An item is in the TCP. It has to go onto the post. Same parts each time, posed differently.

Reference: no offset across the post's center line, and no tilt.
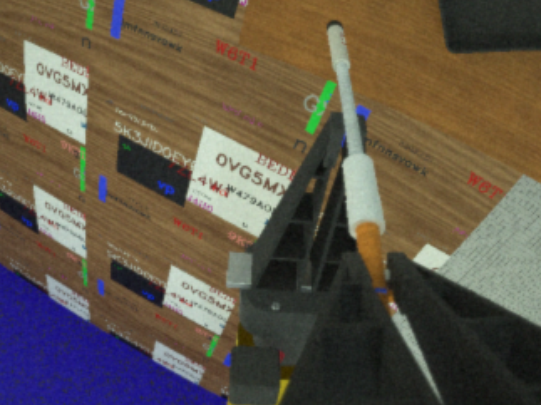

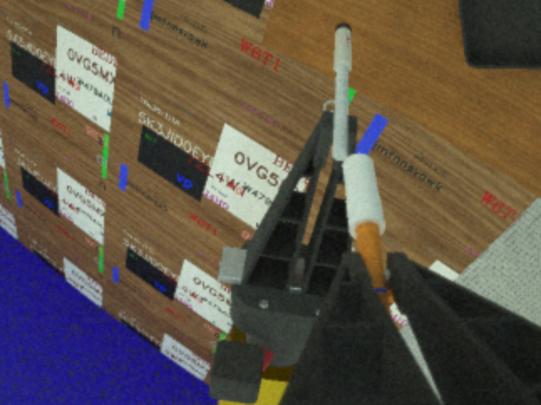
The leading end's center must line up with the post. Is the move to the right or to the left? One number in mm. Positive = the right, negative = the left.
-6.8
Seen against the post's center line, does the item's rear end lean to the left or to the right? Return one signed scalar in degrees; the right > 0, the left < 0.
+6
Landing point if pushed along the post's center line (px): (357, 158)

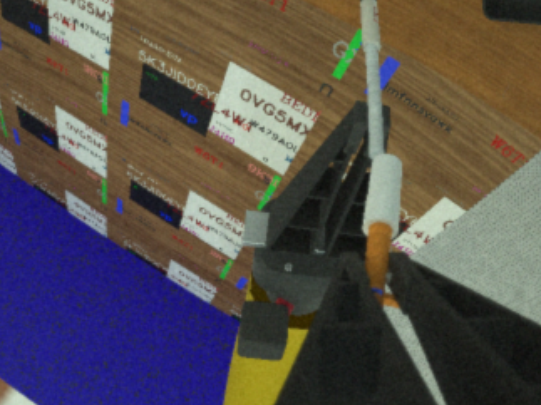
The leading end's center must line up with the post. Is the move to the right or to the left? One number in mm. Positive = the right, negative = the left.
-3.7
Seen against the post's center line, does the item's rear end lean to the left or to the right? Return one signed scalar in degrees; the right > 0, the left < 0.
-6
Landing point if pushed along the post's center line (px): (386, 155)

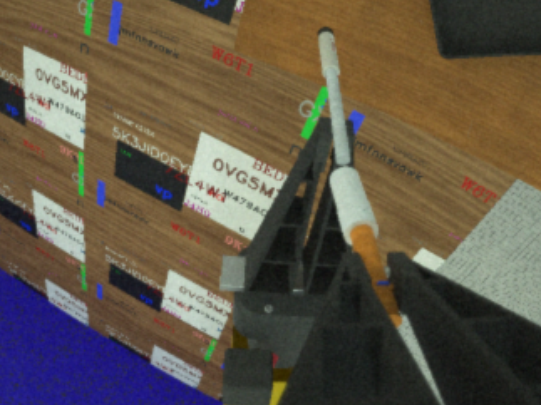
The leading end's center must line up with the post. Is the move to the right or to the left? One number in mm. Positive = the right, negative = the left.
+0.6
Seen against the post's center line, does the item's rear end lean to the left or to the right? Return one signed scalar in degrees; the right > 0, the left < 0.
+7
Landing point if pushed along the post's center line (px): (342, 165)

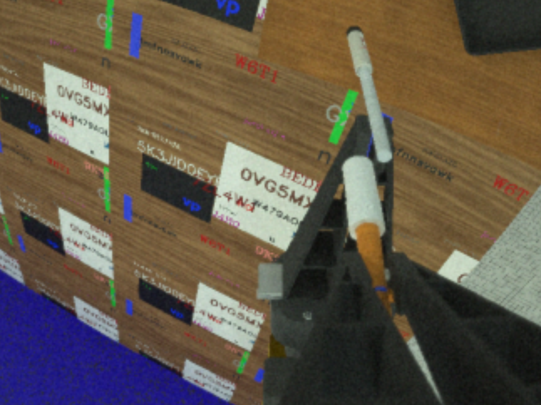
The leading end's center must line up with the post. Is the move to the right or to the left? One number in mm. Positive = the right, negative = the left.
+10.8
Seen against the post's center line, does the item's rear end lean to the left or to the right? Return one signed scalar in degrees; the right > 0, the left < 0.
0
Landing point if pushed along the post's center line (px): (356, 162)

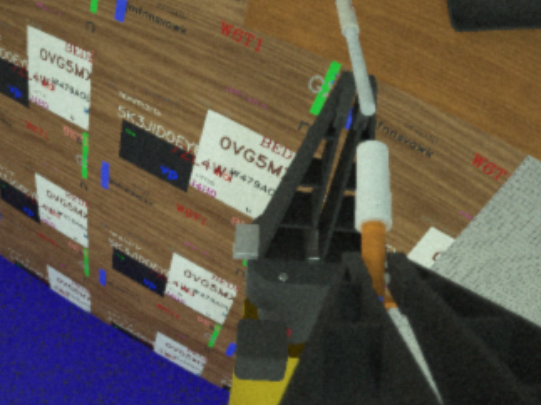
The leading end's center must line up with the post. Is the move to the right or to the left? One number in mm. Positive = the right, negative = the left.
+1.5
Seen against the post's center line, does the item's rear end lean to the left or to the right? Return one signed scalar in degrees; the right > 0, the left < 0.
-8
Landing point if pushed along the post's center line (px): (366, 118)
